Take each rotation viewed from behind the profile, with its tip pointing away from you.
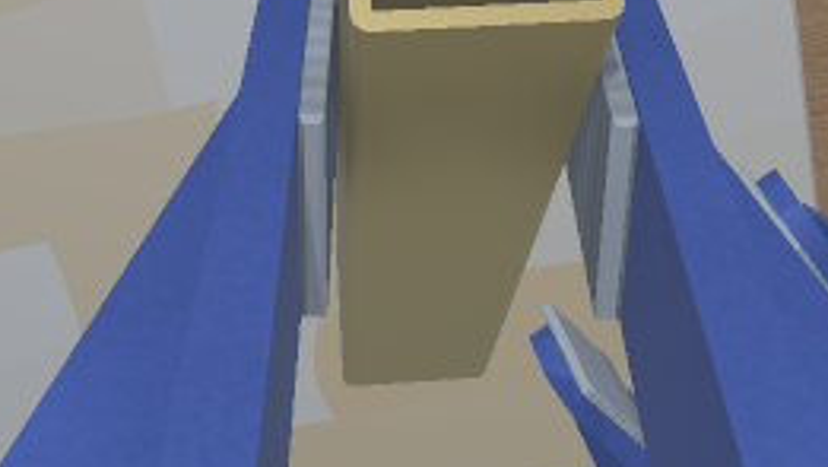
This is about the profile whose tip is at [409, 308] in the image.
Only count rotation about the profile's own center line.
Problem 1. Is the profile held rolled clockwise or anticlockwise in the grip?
anticlockwise
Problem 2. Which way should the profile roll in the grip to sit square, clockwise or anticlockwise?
clockwise
